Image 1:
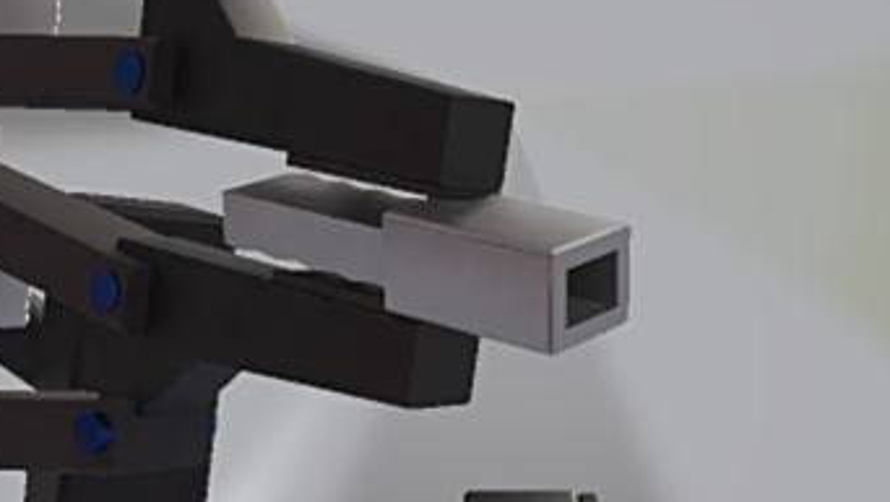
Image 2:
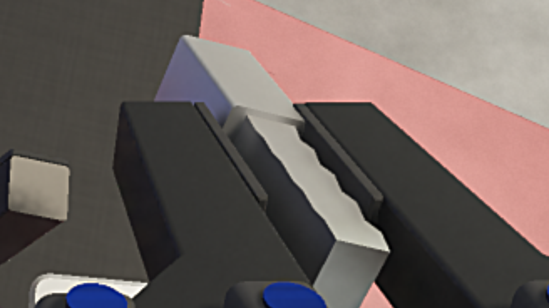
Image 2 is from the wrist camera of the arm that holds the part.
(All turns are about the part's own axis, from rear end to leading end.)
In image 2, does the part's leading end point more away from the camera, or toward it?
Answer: Away
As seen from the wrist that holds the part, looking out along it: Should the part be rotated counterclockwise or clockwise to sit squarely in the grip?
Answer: Counterclockwise
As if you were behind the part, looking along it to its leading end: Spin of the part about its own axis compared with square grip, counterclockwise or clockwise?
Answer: Clockwise
